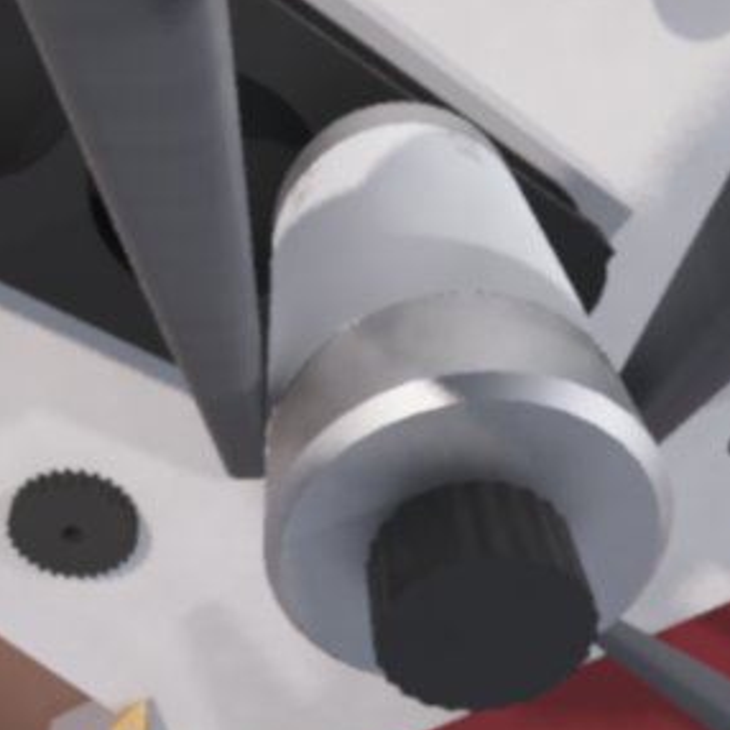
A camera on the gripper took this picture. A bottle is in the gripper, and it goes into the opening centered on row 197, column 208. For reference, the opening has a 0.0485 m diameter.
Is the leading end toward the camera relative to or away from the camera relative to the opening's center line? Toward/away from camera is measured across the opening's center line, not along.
Away
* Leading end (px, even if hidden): [394, 230]
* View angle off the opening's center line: 23°
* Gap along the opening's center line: 17 mm
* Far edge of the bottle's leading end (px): [402, 329]

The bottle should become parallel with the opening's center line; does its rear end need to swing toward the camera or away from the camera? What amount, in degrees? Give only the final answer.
3° away

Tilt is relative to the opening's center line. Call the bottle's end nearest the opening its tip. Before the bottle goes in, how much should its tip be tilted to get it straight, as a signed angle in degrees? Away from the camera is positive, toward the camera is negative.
-3°

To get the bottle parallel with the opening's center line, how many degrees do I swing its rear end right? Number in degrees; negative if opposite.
3
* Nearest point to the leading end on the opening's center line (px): [208, 236]
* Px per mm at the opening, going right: 4.9
